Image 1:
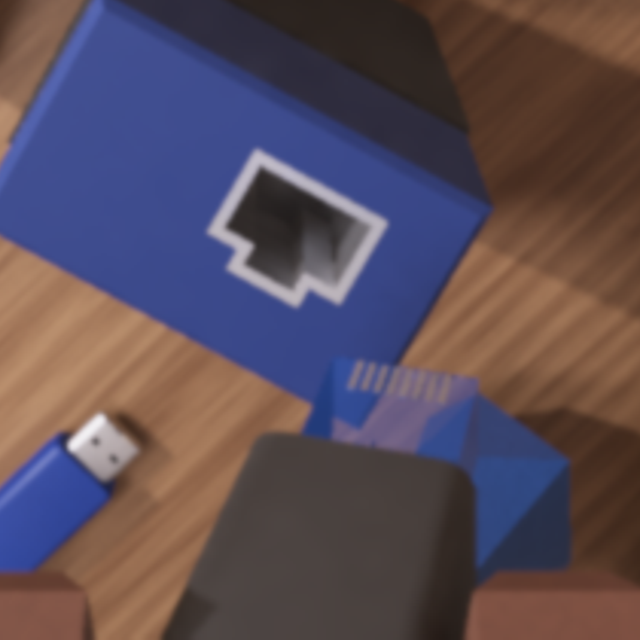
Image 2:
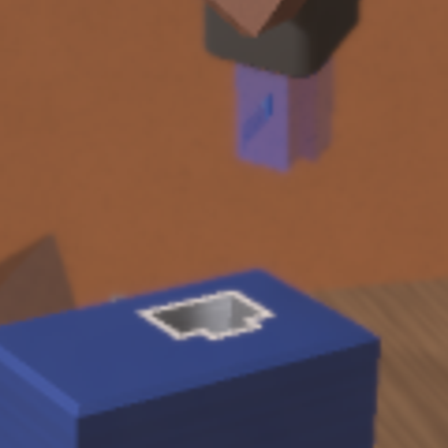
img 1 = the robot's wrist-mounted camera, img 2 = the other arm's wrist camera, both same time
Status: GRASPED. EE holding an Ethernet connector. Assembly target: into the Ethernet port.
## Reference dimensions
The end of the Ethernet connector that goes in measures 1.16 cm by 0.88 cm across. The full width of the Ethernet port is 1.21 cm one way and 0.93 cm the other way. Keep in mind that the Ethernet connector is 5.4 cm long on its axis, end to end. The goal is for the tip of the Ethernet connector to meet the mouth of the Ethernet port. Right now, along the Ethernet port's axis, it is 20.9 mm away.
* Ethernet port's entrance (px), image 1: (297, 227)
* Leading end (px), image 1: (405, 403)
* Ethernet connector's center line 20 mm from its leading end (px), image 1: (345, 585)
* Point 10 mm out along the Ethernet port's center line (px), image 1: (299, 275)
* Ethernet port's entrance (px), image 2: (206, 314)
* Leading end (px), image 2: (282, 141)
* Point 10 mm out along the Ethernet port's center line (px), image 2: (209, 237)
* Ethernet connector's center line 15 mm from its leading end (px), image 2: (283, 36)
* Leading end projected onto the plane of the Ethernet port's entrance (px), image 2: (275, 300)
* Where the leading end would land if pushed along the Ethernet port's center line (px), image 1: (386, 282)
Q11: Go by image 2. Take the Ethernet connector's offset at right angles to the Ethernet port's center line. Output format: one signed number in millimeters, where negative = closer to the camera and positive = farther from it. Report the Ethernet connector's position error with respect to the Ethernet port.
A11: 5.2
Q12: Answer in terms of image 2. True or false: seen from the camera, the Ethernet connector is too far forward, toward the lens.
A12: False
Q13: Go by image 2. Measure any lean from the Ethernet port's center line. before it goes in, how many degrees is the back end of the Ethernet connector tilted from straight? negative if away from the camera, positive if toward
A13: +17°
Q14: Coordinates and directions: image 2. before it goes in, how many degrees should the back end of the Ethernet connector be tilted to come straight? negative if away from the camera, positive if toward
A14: -17°
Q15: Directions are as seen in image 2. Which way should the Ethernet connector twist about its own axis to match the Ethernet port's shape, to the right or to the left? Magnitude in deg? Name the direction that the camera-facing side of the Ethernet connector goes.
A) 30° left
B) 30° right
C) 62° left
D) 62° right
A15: A
